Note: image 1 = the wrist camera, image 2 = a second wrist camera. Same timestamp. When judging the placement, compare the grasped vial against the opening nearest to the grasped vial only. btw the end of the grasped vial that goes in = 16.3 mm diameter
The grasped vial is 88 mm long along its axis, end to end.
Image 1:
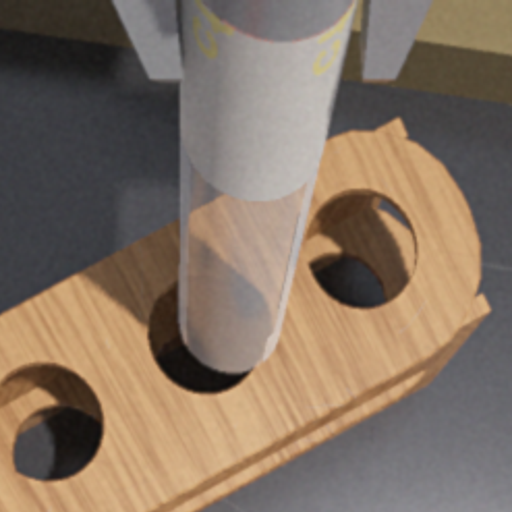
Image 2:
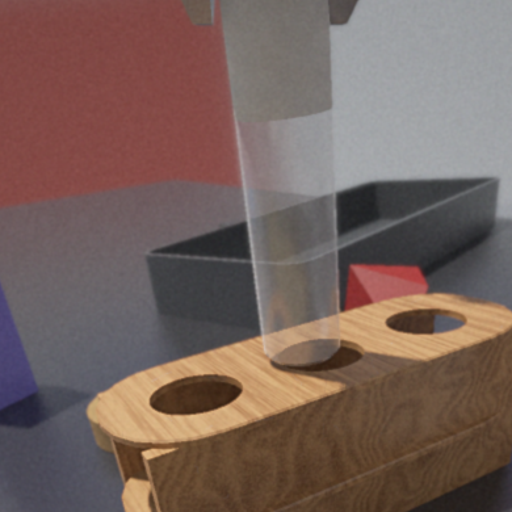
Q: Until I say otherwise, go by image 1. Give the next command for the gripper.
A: Tilt the grasped vial's rear end 6.1° toward the camera, pivoting on its tip. Shift the grasped vial 4 mm left and 2 mm toward the camera. Then guide it straight in.
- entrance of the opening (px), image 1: [205, 335]
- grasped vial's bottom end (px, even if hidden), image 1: [230, 324]
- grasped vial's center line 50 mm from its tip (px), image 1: [258, 82]
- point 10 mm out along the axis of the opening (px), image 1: [206, 309]
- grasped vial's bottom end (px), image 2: [302, 349]
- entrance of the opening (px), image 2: [320, 354]
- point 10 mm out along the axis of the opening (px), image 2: [318, 308]
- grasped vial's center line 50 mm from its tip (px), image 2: [279, 62]
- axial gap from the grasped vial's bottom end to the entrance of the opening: 2 mm
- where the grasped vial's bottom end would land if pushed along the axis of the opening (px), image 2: [302, 357]
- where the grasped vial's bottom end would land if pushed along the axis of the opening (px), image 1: [229, 329]
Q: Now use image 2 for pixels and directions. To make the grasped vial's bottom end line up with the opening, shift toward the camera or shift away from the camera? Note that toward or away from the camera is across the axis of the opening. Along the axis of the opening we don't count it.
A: away
